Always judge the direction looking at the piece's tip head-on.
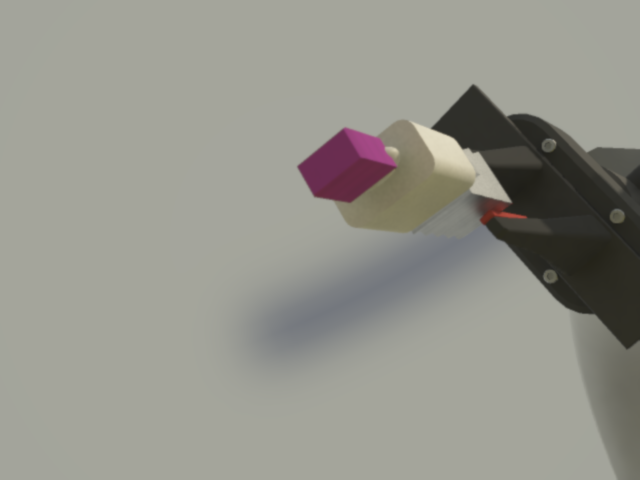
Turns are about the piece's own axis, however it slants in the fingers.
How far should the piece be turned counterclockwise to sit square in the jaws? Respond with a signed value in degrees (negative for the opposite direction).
9
